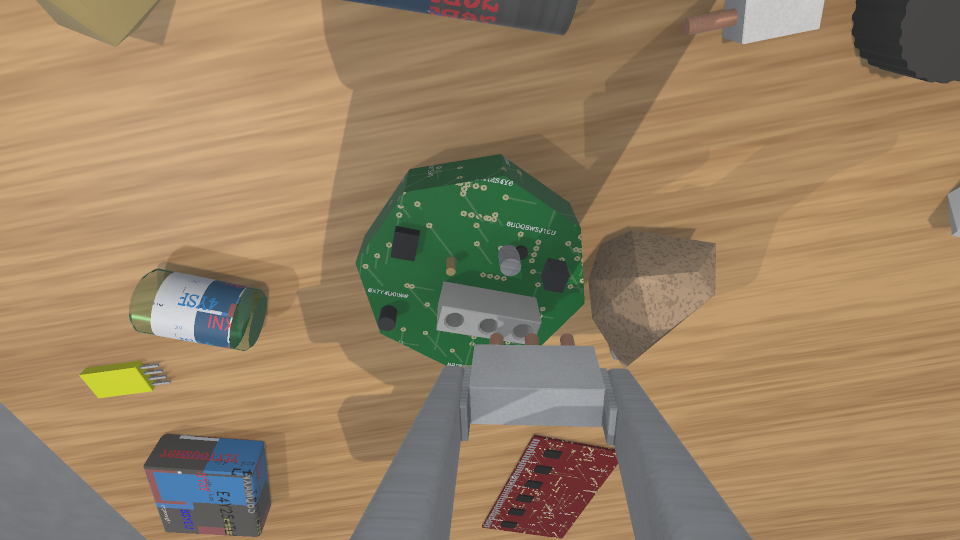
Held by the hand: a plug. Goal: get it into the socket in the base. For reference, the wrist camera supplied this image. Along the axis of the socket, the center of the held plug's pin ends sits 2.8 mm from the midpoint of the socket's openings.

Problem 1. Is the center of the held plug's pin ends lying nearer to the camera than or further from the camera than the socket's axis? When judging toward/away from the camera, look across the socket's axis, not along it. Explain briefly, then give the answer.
Leading end at (531, 338), socket at (489, 327)
Gap along the axis ≈ 2.8 mm
Pushed straight in, it lands at (530, 333)
Its miss has a component of 11.9 px further from the camera
Scale that way ≈ 2.21 px/mm
Offset = 11.9 / 2.21 = 5.4 mm
Answer: Further
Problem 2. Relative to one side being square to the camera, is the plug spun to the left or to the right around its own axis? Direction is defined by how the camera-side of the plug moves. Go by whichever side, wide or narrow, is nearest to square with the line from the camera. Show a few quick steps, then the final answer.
Across its leading end, its midline runs from (490, 338) to (573, 339)
Square to the camera, that would run from (490, 341) to (573, 336)
So it's rolled about 4° to the right
Answer: Right
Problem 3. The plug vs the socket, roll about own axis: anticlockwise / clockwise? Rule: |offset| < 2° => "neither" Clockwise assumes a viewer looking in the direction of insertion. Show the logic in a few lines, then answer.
Across its leading end, its midline runs from (490, 338) to (573, 339)
Matched to the socket, that would run from (491, 329) to (571, 348)
So it's rolled about 15° anticlockwise
Answer: Anticlockwise
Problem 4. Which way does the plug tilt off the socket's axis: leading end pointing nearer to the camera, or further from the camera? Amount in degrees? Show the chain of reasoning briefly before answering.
Leading end at (531, 338)
30 mm back along its center line: (535, 394)
If it were straight, that would be at (544, 407)
The difference has a component of 12.2 px nearer to the camera
At about 2.36 px/mm, that's 12.2 / 2.36 = 5.2 mm
Its rear end leans asin(5.2 / 30) = 10° that way, so its leading end points further from the camera
Answer: Further, 10°
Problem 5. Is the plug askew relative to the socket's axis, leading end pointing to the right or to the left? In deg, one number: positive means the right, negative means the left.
4
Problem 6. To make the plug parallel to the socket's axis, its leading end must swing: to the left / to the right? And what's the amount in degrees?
Left, 4°
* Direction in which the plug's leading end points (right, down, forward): [0.06, -0.40, 0.91]
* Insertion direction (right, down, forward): [-0.04, -0.55, 0.84]
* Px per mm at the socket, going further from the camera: 2.2
